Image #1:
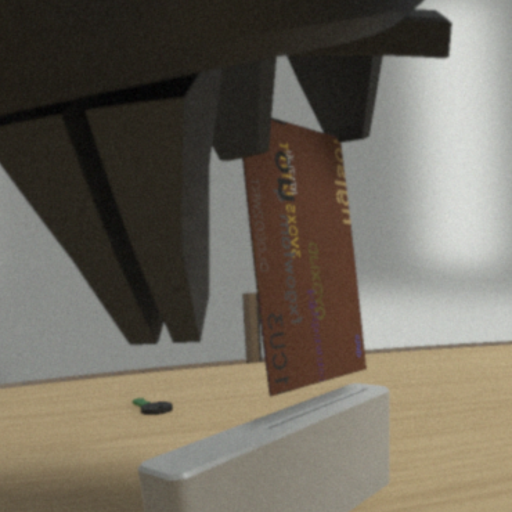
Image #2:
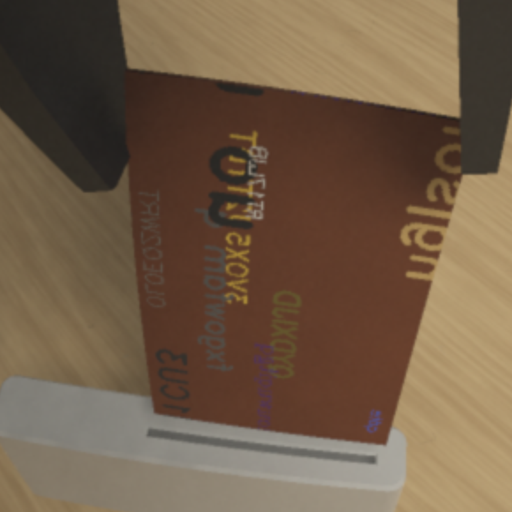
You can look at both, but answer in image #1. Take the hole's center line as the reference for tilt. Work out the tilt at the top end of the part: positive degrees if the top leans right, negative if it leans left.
-4.2°
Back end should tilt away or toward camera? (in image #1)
toward
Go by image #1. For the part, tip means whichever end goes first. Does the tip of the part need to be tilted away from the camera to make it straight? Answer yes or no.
yes
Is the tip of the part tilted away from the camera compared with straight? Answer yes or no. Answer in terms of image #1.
no
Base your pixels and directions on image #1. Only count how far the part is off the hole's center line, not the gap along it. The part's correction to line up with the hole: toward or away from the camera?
Toward
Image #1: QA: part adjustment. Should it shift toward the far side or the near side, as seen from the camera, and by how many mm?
Near side, 2.3 mm
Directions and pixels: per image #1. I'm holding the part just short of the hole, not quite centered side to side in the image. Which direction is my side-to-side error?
Rightward.
